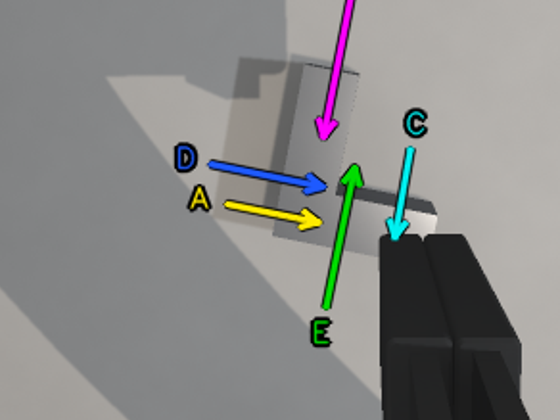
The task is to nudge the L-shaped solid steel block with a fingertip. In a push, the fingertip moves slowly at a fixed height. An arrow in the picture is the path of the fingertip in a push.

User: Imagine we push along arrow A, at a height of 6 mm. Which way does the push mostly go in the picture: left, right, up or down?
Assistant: right

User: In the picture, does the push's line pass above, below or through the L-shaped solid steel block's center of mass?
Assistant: Below it

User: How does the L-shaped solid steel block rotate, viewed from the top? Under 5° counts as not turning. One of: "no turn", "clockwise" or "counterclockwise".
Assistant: counterclockwise
